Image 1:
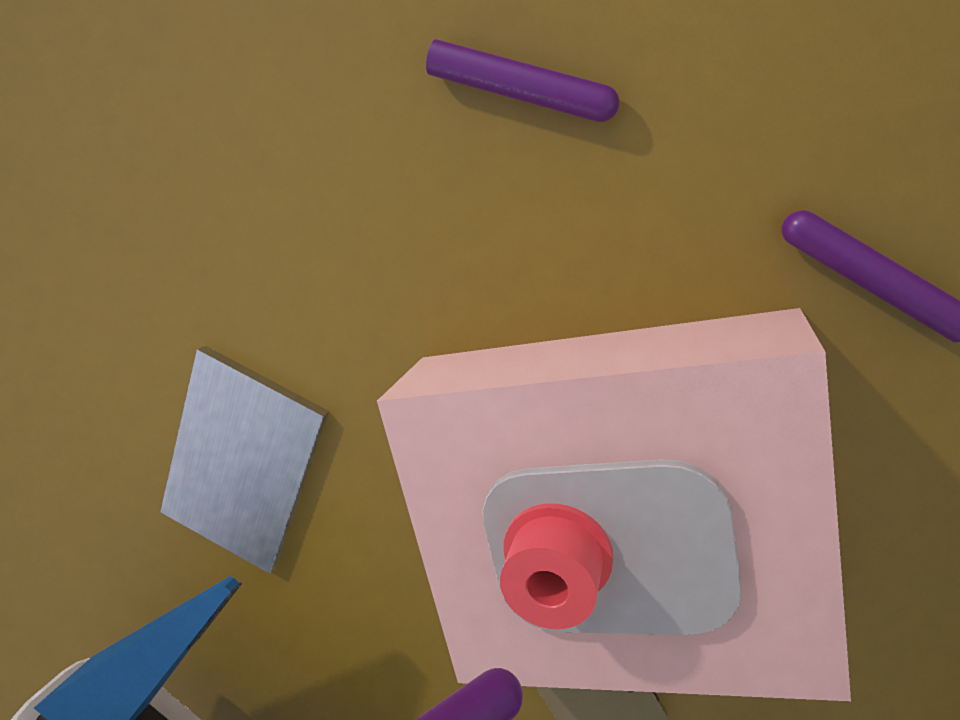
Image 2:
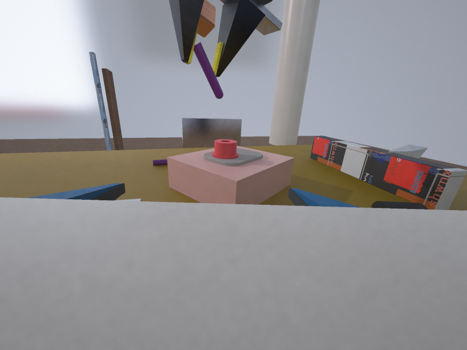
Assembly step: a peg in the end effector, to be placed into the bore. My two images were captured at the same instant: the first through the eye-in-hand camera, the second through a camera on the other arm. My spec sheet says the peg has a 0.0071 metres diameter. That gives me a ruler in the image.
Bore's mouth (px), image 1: (547, 589)
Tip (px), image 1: (515, 682)
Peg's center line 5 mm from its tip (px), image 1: (489, 701)
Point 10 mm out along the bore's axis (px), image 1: (536, 625)
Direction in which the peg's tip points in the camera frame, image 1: [0.74, -0.21, 0.64]
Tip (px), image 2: (220, 98)
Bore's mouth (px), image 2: (225, 141)
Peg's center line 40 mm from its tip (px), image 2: (196, 45)
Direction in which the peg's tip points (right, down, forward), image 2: [0.40, 0.71, 0.57]
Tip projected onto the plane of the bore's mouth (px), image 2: (220, 139)
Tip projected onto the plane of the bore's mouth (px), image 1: (556, 544)

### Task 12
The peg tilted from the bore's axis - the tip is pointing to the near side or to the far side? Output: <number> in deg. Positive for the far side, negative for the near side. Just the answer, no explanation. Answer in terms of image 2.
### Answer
17

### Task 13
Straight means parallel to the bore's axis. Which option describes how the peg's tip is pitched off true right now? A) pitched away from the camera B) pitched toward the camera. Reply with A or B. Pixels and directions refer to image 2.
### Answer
A

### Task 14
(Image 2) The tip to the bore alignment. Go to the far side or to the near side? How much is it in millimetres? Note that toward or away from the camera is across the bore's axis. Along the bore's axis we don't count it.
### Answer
Near side, 9.7 mm

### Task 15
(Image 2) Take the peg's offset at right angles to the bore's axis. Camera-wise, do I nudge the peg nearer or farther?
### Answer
nearer

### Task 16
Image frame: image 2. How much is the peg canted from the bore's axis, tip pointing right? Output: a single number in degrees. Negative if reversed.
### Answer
27

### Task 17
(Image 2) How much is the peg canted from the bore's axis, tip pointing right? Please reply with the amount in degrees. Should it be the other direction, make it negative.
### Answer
27

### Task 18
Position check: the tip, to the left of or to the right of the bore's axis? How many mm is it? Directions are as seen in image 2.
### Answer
Left, 5.1 mm

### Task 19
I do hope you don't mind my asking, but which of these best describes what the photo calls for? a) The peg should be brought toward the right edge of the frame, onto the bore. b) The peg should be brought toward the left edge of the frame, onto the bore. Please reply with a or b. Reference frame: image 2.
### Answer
a
